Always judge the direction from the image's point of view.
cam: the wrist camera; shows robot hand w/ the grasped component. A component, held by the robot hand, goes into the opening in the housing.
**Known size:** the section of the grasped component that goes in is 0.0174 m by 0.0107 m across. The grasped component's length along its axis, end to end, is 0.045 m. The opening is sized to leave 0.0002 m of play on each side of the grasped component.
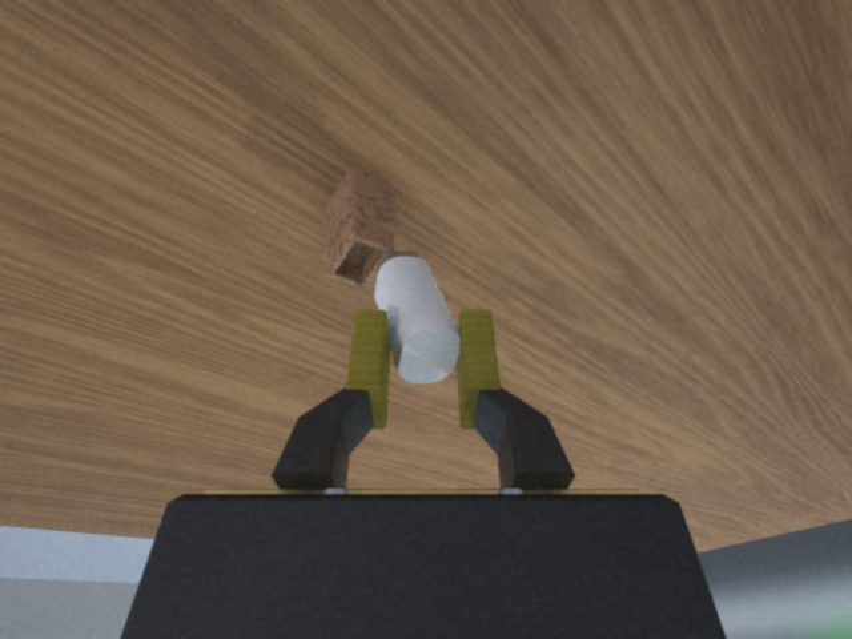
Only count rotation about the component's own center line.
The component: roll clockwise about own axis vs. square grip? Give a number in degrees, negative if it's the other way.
11
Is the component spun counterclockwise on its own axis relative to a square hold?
No
